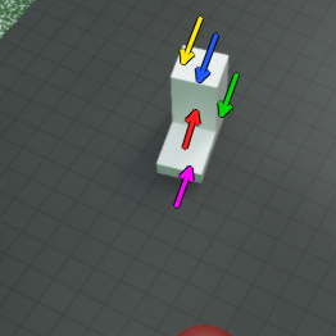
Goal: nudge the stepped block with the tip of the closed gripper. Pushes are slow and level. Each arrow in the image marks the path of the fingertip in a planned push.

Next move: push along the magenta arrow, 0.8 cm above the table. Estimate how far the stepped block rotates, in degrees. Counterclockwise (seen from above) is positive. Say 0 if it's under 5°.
0
